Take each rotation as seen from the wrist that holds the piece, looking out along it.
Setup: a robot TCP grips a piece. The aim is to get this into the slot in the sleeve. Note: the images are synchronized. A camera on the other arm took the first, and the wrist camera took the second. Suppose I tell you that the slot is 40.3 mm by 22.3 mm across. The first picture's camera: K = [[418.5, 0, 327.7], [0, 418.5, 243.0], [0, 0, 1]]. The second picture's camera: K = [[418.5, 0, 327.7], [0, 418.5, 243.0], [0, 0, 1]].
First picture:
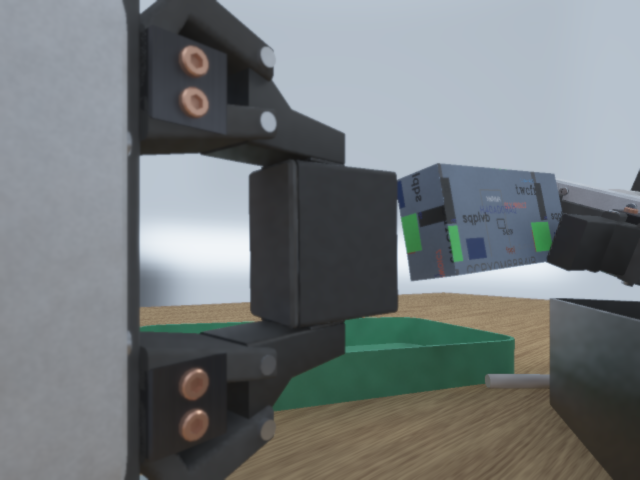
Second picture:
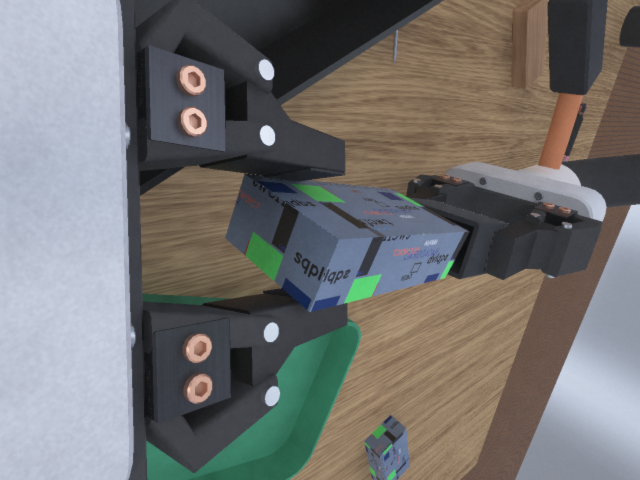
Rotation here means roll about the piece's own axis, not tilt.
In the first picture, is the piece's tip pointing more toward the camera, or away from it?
Toward

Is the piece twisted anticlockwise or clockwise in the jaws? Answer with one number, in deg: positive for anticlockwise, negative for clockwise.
-29

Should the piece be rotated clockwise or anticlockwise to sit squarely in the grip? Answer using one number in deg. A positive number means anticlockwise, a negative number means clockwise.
29
